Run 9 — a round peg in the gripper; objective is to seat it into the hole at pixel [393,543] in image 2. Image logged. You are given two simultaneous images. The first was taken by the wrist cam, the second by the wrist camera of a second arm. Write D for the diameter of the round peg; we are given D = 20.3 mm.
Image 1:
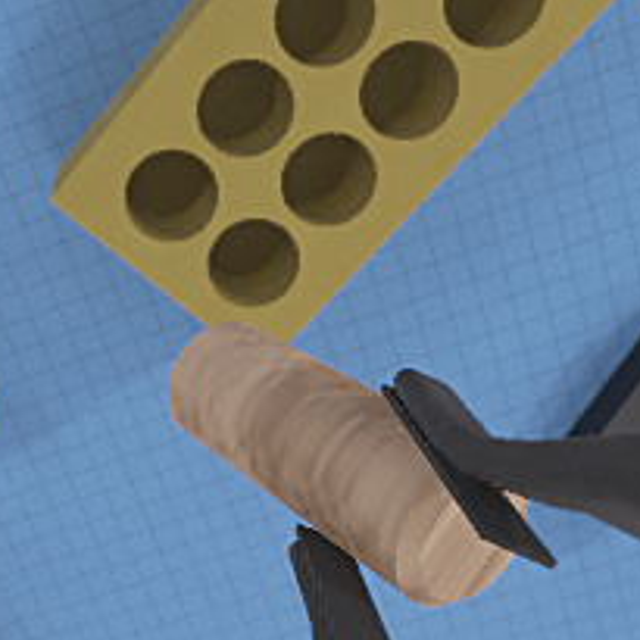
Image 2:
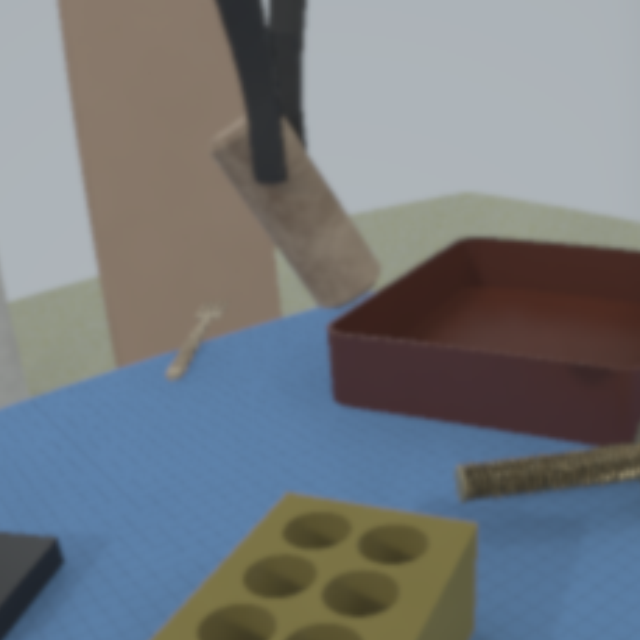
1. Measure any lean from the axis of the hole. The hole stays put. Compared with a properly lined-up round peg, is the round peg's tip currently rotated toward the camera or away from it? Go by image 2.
The tip is rotated 7° away from the camera.

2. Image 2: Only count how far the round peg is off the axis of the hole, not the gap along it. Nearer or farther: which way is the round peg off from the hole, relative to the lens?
Farther

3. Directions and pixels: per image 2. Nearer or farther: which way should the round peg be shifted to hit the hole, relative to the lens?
Nearer

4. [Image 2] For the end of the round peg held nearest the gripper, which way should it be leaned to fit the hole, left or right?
right
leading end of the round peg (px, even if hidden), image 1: (215, 376)
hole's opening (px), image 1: (171, 196)
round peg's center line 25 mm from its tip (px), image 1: (313, 438)
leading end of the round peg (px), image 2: (352, 290)
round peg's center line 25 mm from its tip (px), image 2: (302, 216)
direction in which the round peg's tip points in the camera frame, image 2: [0.53, 0.69, 0.48]
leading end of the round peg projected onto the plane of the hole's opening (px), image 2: (368, 520)
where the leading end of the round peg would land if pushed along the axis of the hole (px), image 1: (182, 259)

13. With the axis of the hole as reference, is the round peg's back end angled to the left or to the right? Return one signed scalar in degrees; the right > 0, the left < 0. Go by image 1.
28

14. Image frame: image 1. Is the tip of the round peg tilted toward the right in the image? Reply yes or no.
no
